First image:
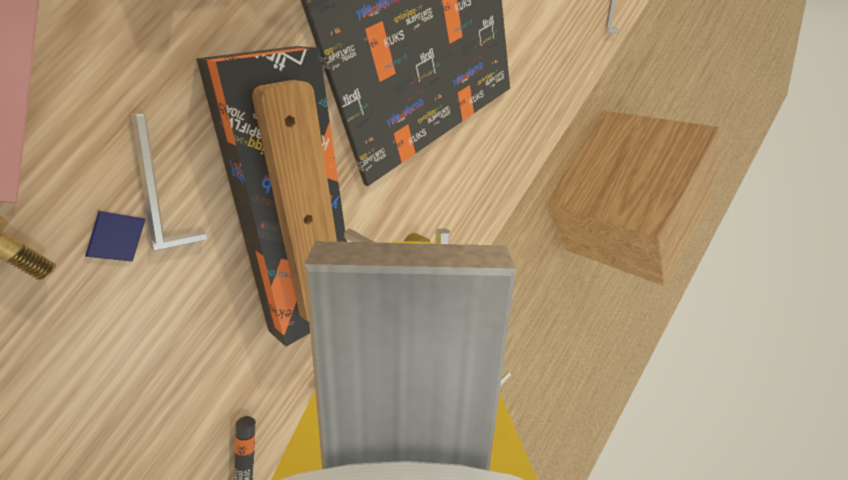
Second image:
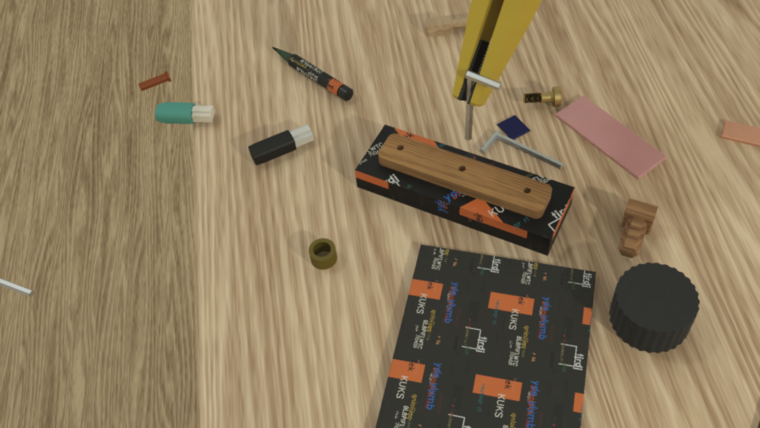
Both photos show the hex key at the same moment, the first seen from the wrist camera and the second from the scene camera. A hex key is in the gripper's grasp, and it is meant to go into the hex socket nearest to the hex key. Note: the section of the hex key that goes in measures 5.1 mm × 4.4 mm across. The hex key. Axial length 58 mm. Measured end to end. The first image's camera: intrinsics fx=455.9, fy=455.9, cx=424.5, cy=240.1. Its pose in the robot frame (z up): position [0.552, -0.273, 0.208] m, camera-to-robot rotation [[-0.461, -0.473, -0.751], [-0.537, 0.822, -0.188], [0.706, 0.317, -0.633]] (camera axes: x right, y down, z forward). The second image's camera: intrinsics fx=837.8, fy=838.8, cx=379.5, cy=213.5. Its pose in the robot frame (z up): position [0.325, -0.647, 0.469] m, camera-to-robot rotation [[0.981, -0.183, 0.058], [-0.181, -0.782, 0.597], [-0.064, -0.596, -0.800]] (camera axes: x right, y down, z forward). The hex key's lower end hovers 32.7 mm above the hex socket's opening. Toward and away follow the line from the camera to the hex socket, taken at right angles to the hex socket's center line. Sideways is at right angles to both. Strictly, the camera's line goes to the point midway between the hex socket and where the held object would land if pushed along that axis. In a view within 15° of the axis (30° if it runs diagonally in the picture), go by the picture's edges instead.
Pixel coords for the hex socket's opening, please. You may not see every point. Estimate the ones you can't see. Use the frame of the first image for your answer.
[308, 219]
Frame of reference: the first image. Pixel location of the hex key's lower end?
[348, 233]
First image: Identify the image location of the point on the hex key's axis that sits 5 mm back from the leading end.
[355, 237]
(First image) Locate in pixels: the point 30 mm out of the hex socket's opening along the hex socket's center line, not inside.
[345, 239]
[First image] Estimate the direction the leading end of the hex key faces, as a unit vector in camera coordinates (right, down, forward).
[-0.70, -0.31, 0.65]
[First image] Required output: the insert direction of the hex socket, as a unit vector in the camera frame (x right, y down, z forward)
[-0.71, -0.32, 0.63]
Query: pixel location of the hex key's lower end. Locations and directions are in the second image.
[468, 138]
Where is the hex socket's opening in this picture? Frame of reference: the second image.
[462, 168]
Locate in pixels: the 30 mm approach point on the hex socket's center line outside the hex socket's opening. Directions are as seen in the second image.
[462, 139]
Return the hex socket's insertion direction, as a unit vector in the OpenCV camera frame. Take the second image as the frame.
[0.06, 0.60, 0.80]
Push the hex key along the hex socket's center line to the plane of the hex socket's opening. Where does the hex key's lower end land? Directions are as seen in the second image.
[467, 170]
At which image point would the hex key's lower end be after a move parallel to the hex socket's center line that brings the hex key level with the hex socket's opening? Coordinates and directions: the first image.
[306, 212]
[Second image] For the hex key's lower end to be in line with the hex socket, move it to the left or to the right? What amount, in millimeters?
3.5 mm left
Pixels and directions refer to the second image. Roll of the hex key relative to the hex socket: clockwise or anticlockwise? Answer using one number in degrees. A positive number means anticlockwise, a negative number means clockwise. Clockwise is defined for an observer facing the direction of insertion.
-6
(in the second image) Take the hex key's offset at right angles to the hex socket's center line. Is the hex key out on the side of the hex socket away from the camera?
No
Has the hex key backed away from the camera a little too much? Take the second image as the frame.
No
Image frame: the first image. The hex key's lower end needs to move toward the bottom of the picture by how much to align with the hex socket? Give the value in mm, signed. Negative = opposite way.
2.8
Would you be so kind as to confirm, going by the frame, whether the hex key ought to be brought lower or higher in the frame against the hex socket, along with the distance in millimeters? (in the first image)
Lower, 2.8 mm
